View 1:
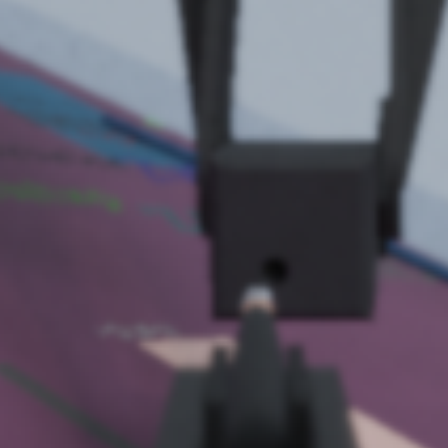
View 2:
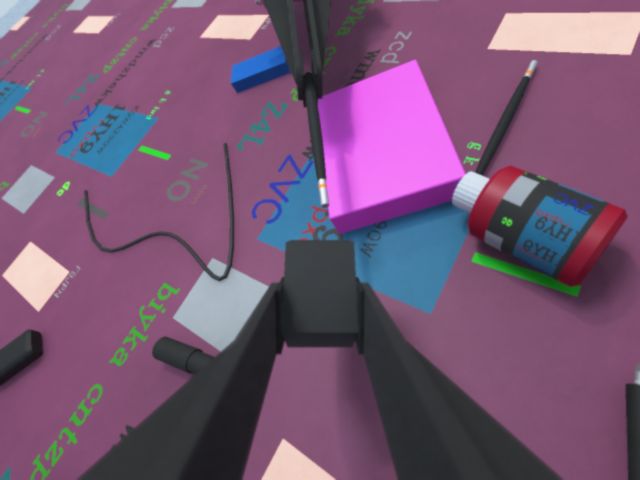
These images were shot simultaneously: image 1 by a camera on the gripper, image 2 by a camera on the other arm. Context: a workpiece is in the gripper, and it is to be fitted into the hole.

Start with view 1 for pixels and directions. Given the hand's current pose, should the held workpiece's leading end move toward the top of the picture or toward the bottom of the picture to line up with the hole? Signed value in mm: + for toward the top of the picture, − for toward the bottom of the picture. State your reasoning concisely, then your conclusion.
Tip at [257, 301], hole at [274, 271]
Gap along the axis ≈ 23.5 mm
Pushed straight in, it lands at [274, 271]
Its miss has a component of 0.3 px toward the bottom of the picture
Scale that way ≈ 6.96 px/mm
Offset = 0.3 / 6.96 = 0.0 mm
Answer: 0.0
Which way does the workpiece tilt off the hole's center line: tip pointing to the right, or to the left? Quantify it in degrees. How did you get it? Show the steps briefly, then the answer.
Tip at [257, 301]
50 mm back along its center line: [257, 398]
If it were straight, that would be at [202, 396]
The difference has a component of 54.4 px to the right
At about 10.5 px/mm, that's 54.4 / 10.5 = 5.2 mm
Its back end leans asin(5.2 / 50) = 6° that way, so its tip points to the left
Answer: left, 6°
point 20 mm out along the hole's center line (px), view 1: [260, 296]
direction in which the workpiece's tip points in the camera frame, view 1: [-0.02, -0.13, 0.99]
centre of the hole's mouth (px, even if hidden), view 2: [325, 257]
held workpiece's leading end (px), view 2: [325, 205]
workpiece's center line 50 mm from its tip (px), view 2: [313, 116]
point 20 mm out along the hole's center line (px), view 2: [325, 212]
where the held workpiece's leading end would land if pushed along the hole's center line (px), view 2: [325, 257]
